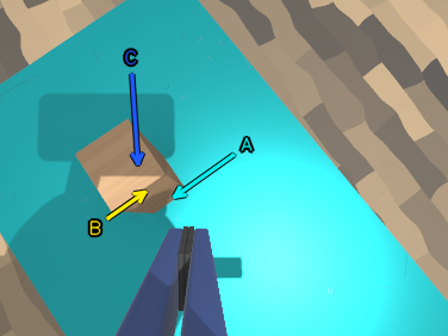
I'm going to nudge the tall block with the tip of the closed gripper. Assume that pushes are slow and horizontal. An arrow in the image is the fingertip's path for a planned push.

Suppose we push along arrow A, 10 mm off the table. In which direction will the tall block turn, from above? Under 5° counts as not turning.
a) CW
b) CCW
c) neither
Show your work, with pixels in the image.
The push goes from [233, 154] to [174, 196].
In the image, it goes mostly left.
The center of mass is at [144, 176]. Projected to the push's height, it's at [157, 183].
The push's line passes below the center of mass.
Pushing left, below the center of mass, turns it clockwise.
Answer: a
